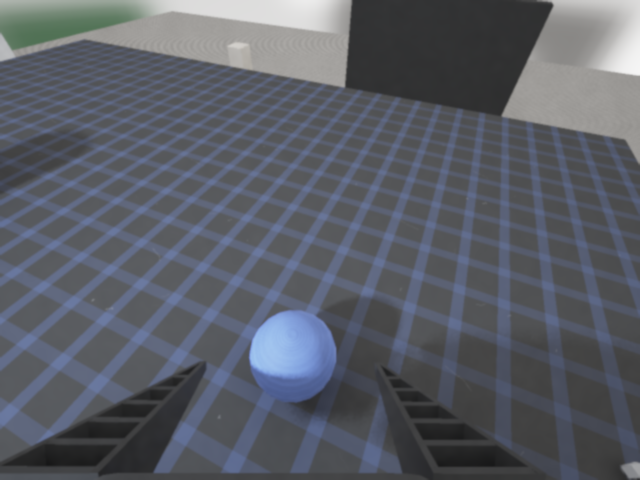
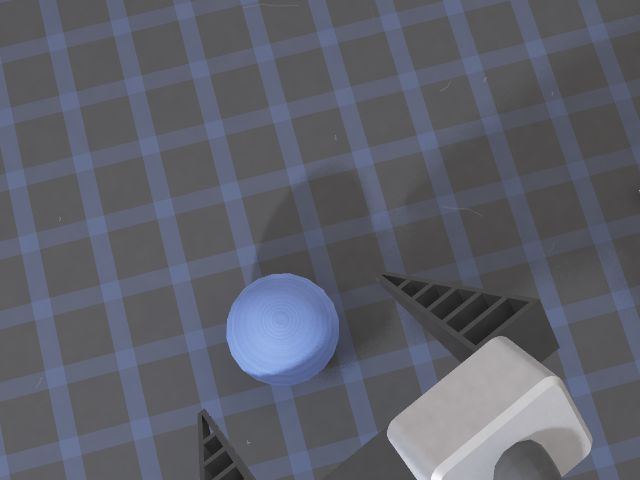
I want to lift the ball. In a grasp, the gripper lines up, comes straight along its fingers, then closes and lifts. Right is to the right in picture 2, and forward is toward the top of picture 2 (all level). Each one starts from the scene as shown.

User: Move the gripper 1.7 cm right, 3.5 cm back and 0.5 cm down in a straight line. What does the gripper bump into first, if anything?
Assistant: Nothing

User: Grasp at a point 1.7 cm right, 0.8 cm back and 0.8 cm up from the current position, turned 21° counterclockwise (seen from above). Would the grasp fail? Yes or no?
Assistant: Yes

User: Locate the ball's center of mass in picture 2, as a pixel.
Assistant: (282, 329)
